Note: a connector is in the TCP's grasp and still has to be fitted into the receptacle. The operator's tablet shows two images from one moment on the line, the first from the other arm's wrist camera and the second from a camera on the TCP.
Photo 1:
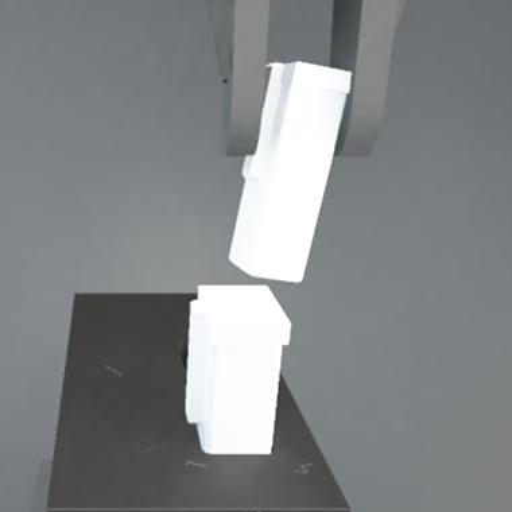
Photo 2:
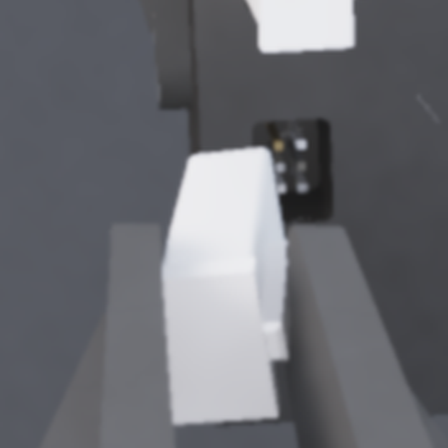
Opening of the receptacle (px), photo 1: (207, 353)
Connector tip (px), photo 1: (263, 271)
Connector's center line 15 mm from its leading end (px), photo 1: (292, 143)
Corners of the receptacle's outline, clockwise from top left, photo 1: (177, 339), (229, 339), (241, 369), (184, 369)
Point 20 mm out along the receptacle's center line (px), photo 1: (217, 197)
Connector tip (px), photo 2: (237, 202)
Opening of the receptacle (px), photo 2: (292, 171)
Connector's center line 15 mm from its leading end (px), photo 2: (222, 291)
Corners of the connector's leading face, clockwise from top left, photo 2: (188, 155), (268, 146), (285, 249), (207, 256)
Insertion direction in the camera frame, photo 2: [0.02, -0.17, 0.99]
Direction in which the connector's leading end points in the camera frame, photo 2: [0.17, -0.27, 0.95]
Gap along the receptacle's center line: 11.4 mm
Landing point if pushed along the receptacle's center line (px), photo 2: (226, 161)
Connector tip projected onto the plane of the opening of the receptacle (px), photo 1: (255, 357)
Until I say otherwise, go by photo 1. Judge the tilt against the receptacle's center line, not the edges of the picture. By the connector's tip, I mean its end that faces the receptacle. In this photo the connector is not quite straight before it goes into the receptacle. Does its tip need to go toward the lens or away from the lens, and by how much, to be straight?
Away from the lens, 7°
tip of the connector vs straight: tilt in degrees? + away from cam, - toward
-7°
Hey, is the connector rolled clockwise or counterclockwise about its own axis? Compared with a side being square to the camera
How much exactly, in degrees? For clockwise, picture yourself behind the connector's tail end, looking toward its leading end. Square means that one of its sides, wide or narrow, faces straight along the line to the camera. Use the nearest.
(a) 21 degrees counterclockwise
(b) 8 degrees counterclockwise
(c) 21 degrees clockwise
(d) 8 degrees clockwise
a
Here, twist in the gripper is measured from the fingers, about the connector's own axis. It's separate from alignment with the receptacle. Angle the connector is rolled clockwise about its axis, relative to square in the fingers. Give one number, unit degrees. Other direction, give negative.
-11
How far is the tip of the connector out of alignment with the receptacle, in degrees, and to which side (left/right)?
8 degrees, left
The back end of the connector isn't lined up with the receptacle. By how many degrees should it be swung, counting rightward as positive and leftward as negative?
-8°
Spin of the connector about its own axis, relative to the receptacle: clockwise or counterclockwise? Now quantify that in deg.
6 degrees counterclockwise
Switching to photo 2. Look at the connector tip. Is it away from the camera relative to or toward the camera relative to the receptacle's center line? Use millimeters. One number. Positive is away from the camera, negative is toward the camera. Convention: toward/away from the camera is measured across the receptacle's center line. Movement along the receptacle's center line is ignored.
-2.9
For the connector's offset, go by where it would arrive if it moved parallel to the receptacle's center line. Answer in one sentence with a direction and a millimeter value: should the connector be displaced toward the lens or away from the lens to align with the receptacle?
It should be displaced 2.9 mm away from the lens.
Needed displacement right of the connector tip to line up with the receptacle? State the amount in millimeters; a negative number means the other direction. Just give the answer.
5.3
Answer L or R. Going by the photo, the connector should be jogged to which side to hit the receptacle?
R
